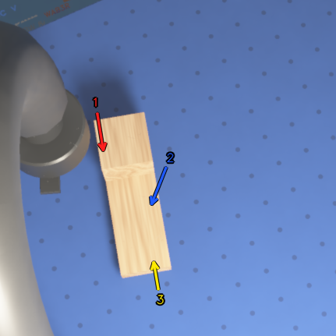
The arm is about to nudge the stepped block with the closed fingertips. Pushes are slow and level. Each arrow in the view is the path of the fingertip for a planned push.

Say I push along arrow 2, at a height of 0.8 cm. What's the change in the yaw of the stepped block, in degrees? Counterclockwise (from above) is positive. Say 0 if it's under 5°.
-10
